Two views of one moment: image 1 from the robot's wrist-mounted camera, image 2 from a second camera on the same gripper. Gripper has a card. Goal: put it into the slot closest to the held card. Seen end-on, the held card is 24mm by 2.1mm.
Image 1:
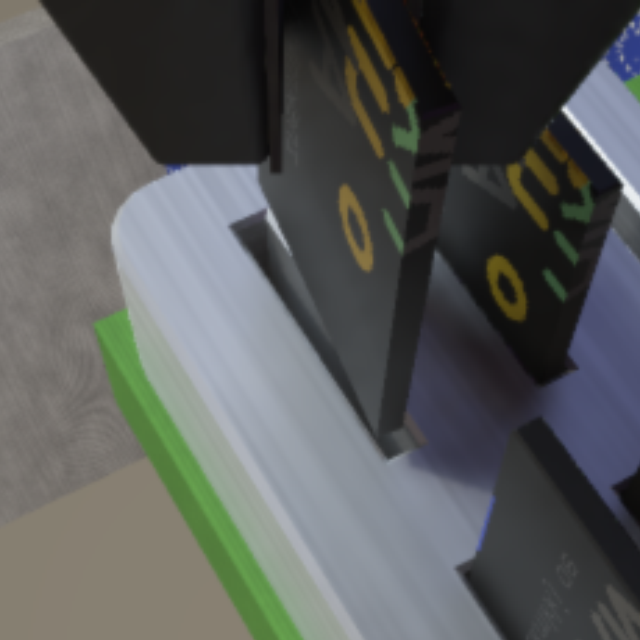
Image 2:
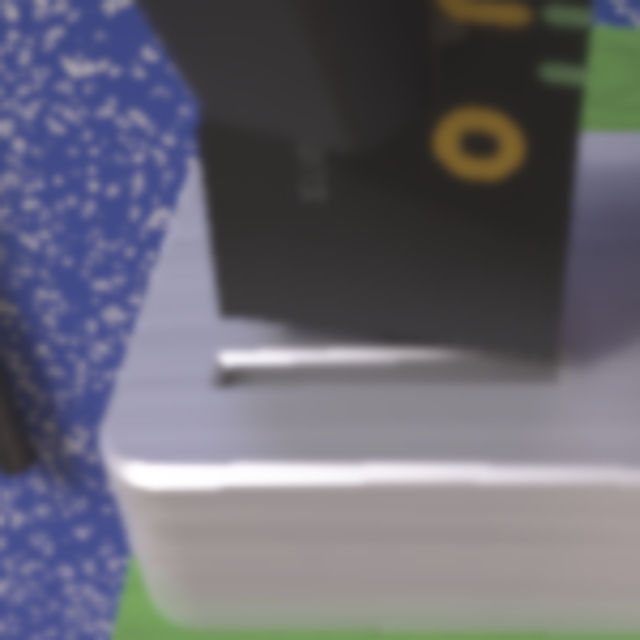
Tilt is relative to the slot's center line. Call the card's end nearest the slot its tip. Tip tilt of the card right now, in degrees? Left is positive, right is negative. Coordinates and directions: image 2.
+4°
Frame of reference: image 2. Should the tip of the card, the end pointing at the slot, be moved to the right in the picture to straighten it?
Yes
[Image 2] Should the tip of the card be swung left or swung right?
It should be swung right.
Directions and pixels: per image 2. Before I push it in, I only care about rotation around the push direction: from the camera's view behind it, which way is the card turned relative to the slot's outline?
Clockwise
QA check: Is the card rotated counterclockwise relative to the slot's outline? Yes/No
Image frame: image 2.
No
